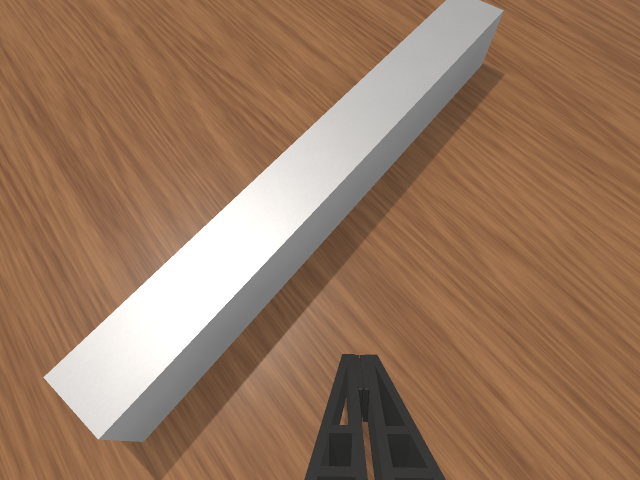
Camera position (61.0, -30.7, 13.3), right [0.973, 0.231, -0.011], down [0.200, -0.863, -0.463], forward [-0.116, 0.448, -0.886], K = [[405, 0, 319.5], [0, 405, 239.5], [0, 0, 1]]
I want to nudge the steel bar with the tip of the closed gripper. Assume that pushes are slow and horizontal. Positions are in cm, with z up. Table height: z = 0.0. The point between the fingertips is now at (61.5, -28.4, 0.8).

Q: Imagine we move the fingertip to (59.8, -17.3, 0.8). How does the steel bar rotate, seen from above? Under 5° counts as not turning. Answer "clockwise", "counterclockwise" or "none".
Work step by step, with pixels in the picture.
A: The push goes from (359, 370) to (369, 99).
In the picture, it goes mostly up.
The center of mass is at (329, 173). Projected to the push's height, it's at (329, 182).
The push's line passes right of the center of mass.
Pushing up, right of the center of mass, turns it counterclockwise.
Answer: counterclockwise

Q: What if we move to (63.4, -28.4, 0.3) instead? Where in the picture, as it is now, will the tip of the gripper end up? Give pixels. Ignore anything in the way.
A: (419, 387)

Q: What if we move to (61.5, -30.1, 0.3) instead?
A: (346, 432)
